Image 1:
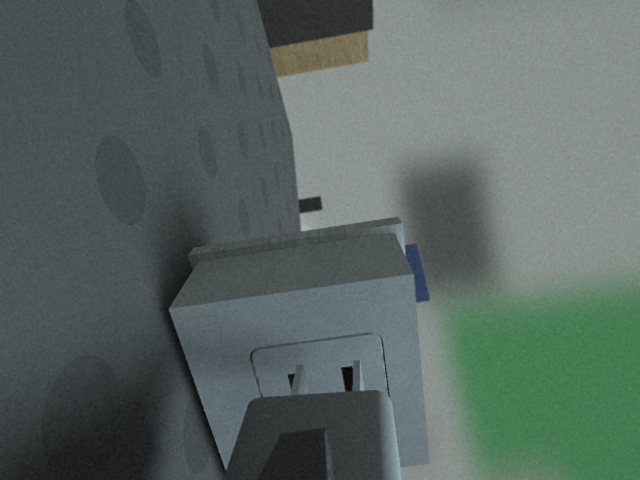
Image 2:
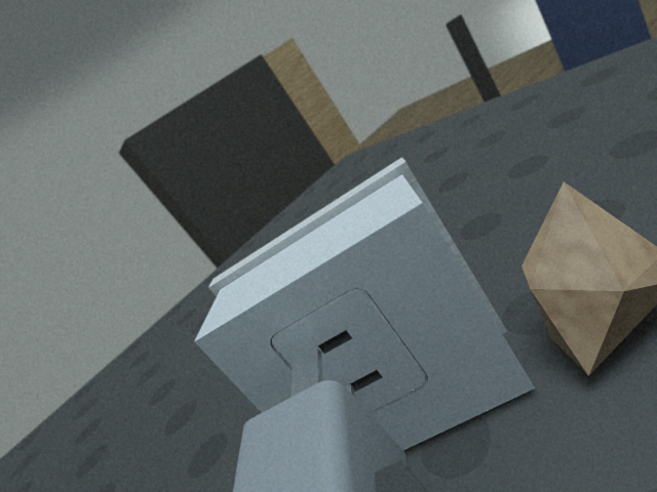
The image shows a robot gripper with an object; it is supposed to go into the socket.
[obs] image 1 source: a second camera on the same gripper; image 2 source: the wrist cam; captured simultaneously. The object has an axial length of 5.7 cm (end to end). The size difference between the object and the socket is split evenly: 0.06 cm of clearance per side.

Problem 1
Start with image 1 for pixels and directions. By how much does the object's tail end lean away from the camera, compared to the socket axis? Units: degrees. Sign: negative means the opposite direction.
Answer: 0

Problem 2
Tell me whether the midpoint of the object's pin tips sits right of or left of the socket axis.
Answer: Right

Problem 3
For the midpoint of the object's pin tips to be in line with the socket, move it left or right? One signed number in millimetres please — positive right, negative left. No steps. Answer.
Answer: -2.0

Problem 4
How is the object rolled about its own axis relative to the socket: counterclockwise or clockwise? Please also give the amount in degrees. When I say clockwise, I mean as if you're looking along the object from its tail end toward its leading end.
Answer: 0°

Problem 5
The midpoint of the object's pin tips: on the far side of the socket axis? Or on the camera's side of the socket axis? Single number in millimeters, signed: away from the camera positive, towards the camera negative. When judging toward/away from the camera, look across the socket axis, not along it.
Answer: -5.6

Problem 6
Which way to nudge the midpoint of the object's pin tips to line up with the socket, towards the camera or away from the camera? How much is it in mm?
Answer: Away, 5.6 mm

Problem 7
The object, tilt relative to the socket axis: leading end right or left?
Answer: Right
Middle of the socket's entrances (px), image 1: (322, 382)
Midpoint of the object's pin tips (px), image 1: (330, 372)
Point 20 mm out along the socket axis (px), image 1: (322, 456)
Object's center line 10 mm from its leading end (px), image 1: (327, 406)
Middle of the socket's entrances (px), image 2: (350, 361)
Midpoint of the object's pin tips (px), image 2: (324, 373)
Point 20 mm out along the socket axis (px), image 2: (356, 433)
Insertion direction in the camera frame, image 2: [0.00, -0.38, 0.92]
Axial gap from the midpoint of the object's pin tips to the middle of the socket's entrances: 3.2 mm
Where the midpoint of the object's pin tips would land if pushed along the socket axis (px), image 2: (324, 364)
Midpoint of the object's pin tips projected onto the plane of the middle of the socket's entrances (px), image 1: (330, 363)

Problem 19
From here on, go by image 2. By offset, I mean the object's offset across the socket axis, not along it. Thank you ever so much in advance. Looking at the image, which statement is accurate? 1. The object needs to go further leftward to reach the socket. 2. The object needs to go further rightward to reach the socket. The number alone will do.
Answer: 2
